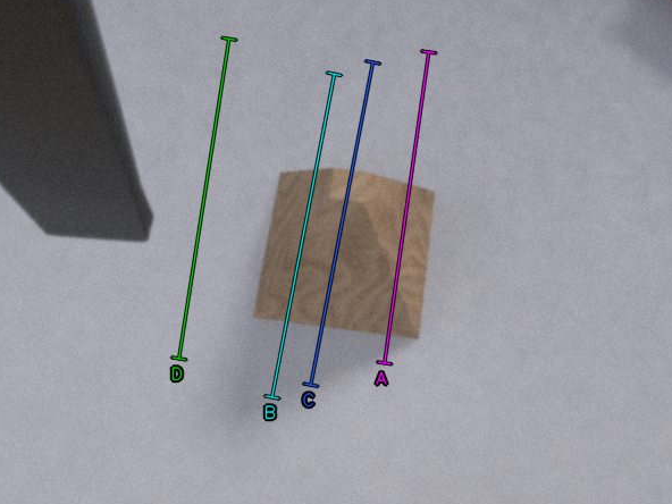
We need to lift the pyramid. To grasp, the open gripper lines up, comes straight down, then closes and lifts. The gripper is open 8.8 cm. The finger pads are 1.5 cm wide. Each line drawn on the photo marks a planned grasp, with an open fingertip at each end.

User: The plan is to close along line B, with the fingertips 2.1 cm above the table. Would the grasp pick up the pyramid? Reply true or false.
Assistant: true
